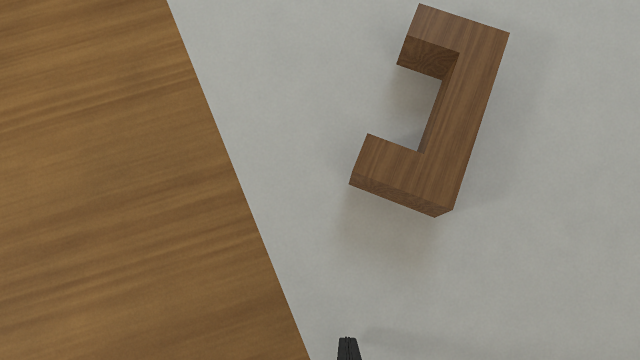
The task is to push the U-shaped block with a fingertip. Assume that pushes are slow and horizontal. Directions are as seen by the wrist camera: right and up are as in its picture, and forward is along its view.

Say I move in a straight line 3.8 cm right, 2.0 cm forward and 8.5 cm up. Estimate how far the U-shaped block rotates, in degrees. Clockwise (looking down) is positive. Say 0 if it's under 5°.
0
